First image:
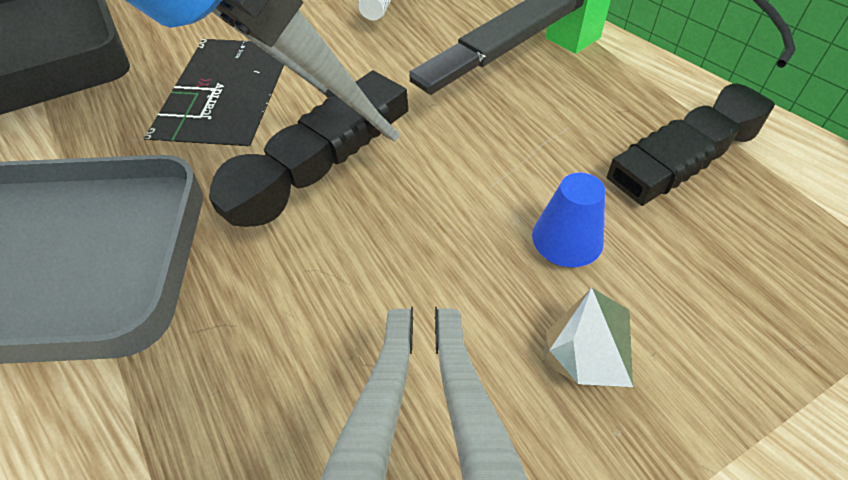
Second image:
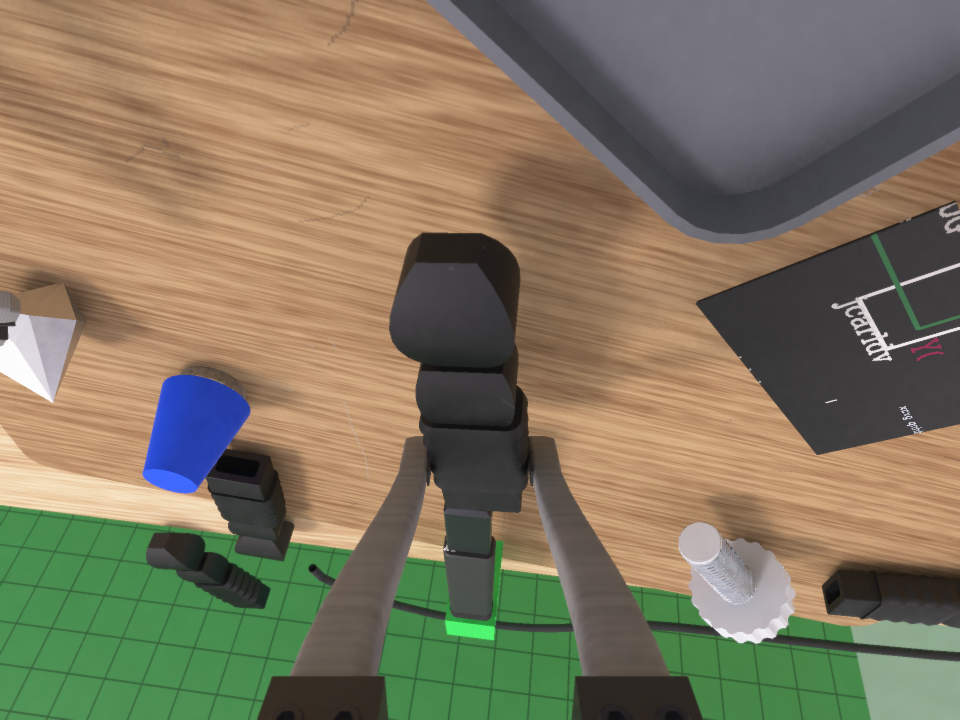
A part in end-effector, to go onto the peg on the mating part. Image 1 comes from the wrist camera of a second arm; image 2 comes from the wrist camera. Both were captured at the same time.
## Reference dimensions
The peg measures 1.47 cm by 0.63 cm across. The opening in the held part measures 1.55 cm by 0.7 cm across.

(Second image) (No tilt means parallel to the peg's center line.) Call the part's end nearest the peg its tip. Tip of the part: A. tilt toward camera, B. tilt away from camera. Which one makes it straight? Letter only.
B
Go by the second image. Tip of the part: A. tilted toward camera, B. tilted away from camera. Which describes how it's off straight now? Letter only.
A
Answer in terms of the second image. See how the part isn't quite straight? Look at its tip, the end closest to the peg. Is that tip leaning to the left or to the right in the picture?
Right
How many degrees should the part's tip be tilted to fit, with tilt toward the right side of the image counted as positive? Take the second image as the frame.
-4.3°
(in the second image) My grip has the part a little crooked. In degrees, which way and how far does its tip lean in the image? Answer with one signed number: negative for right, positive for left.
-4.3°
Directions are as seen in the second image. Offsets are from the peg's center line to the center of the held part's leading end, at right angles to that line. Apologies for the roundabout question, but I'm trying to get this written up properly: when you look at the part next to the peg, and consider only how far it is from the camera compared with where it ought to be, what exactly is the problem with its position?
It's too close to the camera
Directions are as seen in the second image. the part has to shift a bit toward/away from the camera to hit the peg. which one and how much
away, 1 mm
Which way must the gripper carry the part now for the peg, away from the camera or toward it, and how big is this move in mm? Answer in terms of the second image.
Away from the camera, 1 mm.
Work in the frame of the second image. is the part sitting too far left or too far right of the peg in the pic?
too far right
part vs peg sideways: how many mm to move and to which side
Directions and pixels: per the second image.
5 mm, left
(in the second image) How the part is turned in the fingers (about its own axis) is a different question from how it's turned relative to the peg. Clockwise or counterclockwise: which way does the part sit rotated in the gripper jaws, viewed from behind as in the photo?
Clockwise
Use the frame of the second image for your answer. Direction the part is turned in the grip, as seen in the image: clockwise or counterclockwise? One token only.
clockwise
